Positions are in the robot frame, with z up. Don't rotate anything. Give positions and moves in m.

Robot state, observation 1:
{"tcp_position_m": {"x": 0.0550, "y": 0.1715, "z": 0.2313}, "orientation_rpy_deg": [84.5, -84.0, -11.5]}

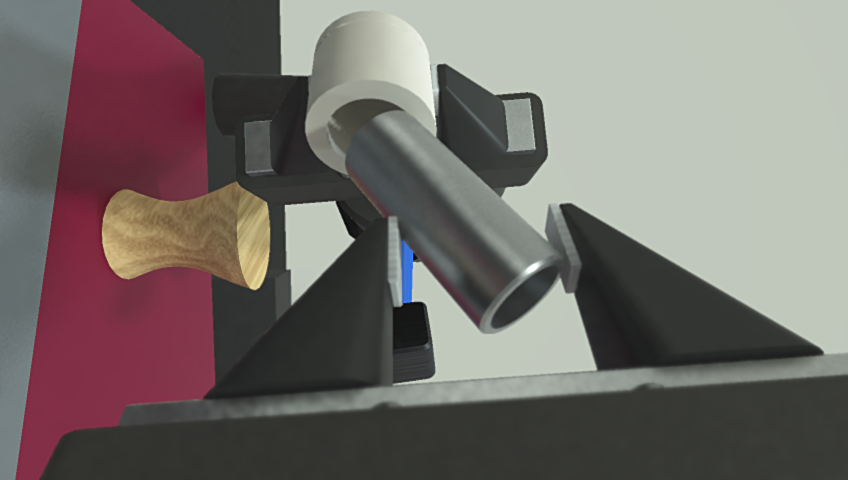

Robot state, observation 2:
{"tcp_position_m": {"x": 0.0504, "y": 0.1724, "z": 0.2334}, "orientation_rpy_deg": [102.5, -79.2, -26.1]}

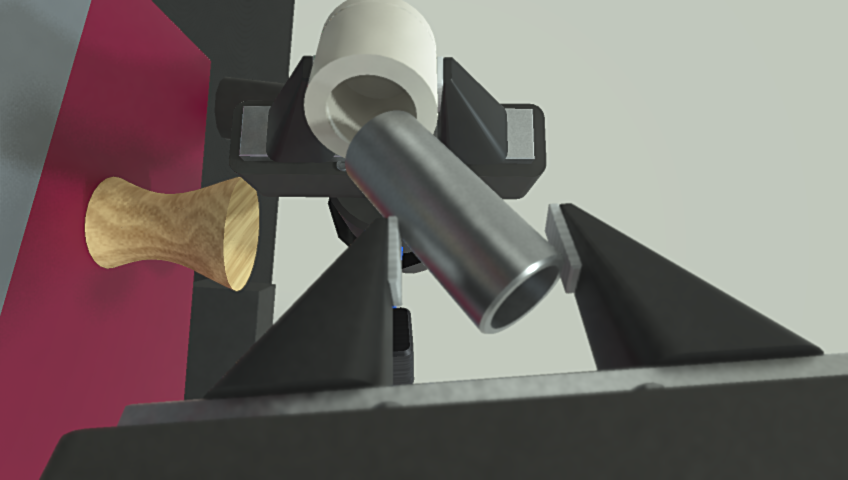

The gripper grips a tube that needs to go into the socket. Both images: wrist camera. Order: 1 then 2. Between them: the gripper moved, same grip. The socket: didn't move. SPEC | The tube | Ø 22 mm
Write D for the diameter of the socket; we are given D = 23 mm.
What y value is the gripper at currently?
0.1724 m
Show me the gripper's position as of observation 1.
{"x": 0.0550, "y": 0.1715, "z": 0.2313}
